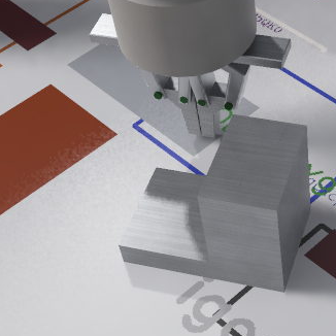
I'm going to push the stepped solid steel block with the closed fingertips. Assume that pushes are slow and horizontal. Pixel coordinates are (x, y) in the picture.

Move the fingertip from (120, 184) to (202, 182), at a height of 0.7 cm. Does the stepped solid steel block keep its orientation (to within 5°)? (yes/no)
no
